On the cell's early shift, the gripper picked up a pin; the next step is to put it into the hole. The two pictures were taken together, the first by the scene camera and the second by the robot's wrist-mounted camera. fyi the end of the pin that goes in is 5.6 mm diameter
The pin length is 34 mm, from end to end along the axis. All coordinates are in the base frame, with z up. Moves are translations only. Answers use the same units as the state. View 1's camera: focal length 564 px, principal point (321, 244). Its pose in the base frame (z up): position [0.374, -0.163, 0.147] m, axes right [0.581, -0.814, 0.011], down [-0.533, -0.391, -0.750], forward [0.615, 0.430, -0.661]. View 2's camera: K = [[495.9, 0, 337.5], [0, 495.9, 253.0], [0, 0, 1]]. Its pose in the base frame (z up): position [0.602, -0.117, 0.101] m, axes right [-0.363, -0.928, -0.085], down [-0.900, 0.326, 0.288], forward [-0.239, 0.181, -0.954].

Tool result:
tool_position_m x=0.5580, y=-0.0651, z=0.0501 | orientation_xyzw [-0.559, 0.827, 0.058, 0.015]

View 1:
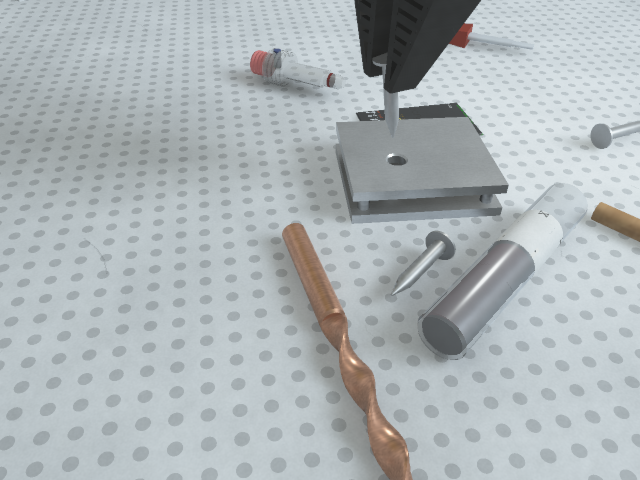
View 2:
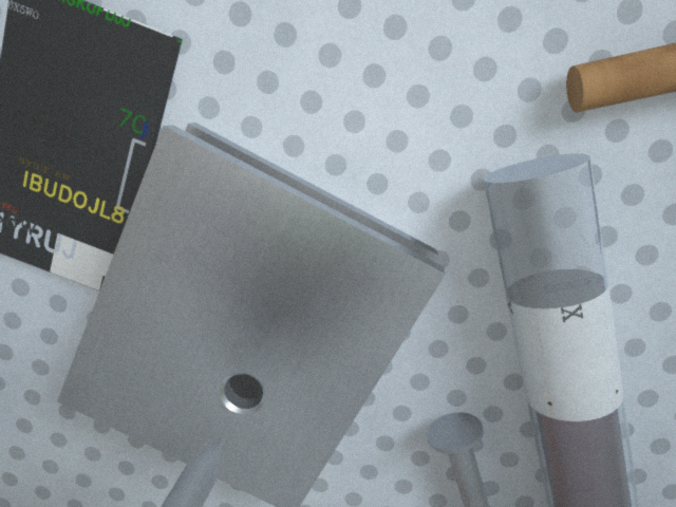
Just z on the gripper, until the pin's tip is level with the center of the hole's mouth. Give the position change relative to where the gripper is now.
x=0.0000, y=0.0000, z=-0.0108
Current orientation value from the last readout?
[-0.559, 0.827, 0.058, 0.015]
